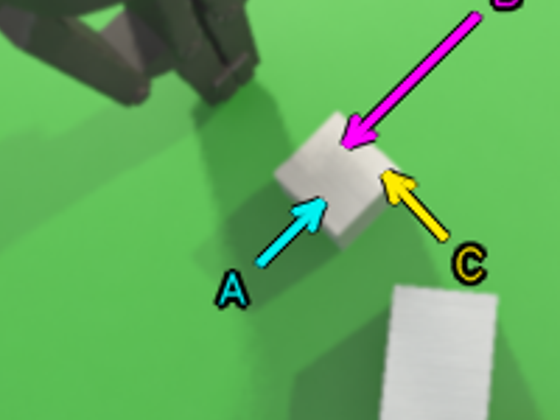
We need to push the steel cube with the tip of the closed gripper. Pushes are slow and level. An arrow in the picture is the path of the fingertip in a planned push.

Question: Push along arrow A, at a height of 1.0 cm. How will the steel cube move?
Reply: It slides along with almost no turn.
